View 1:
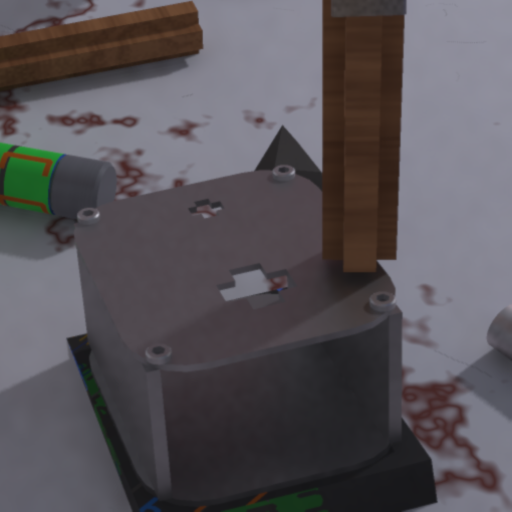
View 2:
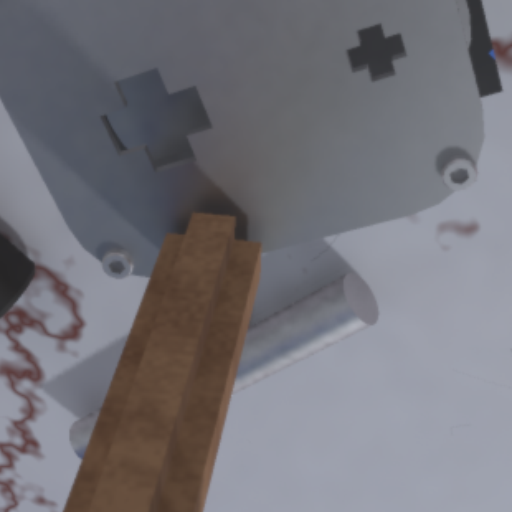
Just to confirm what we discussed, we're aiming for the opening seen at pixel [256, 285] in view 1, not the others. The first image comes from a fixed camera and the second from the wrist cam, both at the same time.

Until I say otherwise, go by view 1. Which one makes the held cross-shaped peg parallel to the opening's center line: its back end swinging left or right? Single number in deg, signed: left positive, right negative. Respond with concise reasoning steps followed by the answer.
Tip at (358,250)
50 mm back along its center line: (362,50)
If it were straight, that would be at (356,45)
The difference has a component of 5.1 px right
At about 5.06 px/mm, that's 5.1 / 5.06 = 1.0 mm
Its back end leans asin(1.0 / 50) = 1° that way, so its tip points left
=> 1
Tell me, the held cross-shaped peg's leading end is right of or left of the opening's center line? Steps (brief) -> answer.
Tip at (358,250), opening at (256,285)
Gap along the axis ≈ 2.6 mm
Pushed straight in, it lands at (359,260)
Its miss has a component of 103.1 px right
Scale that way ≈ 4.63 px/mm
Offset = 103.1 / 4.63 = 22.3 mm
=> right
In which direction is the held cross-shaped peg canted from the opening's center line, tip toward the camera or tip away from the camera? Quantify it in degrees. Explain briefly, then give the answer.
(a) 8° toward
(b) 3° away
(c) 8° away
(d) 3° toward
If it were straight, the held cross-shaped peg would be seen about 57° from end-on
It's seen about 54° from end-on
Its back end leans 57 - 54 = 3° toward the camera, so its tip points away from the camera
=> b
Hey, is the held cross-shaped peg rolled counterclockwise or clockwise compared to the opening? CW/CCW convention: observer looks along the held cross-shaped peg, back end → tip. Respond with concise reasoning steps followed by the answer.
Across its tip, its midline runs from (322,250) to (395,250)
Matched to the opening, that would run from (325,258) to (392,242)
So it's rolled about 22° clockwise
=> clockwise
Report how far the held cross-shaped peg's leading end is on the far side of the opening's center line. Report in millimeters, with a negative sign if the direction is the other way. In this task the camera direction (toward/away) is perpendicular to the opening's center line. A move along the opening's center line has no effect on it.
9.0
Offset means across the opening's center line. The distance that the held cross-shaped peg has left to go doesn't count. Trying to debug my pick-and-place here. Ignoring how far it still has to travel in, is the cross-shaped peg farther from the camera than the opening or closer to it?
Farther
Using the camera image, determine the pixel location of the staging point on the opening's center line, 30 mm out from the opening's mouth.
(250,167)
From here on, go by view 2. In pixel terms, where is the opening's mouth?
(156,122)
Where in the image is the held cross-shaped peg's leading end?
(213,255)
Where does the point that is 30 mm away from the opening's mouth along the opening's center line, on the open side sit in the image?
(118,224)
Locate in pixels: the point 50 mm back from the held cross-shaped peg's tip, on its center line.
(147,470)
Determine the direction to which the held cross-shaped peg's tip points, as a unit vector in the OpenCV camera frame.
[0.19, -0.65, 0.74]
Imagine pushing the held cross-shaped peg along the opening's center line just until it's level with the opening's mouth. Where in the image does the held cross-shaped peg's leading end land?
(215,246)
